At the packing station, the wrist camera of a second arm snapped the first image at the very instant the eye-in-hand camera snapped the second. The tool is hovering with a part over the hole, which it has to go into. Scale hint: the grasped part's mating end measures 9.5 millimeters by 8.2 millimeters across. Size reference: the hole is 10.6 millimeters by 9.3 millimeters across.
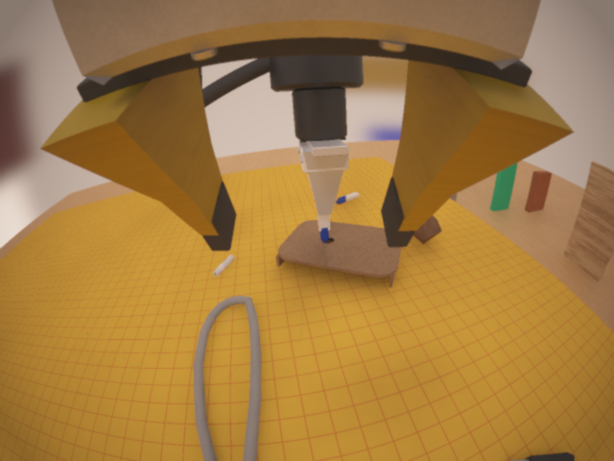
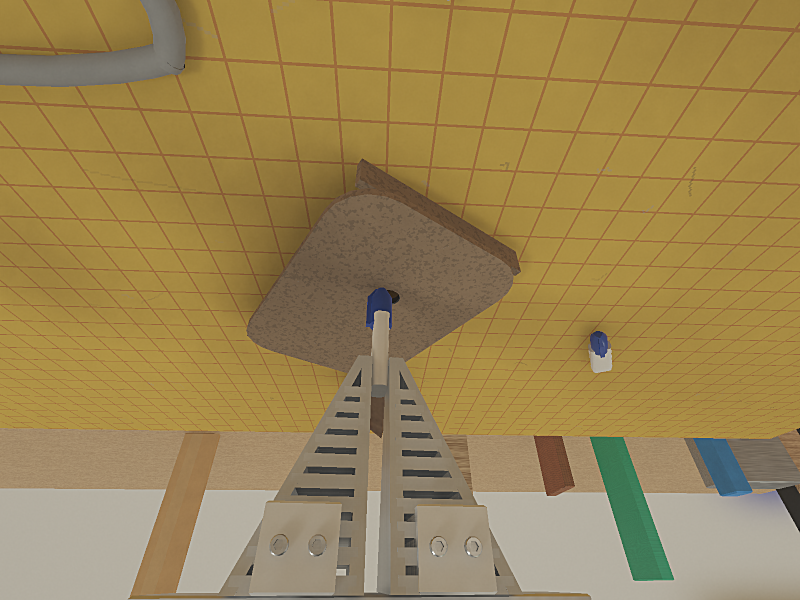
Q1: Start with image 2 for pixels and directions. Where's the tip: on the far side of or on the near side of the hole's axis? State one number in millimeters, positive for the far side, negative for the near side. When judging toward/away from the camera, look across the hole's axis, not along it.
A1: -4.9
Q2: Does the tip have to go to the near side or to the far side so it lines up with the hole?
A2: far side
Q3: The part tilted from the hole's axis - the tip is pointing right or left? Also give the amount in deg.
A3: 0°
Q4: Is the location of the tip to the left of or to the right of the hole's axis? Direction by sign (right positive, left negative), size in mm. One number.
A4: -2.3
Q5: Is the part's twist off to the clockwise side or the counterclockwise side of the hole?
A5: counterclockwise
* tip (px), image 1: (324, 242)
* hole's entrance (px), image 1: (329, 240)
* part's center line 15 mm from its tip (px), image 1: (324, 228)
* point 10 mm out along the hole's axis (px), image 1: (328, 231)
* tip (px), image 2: (381, 290)
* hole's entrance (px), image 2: (387, 297)
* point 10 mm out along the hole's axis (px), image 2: (387, 318)
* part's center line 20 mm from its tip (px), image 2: (380, 333)
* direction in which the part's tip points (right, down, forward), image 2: [0.00, -0.80, 0.61]
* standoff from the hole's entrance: 0.1 mm
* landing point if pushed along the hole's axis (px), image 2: (381, 289)
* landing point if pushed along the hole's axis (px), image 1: (324, 242)
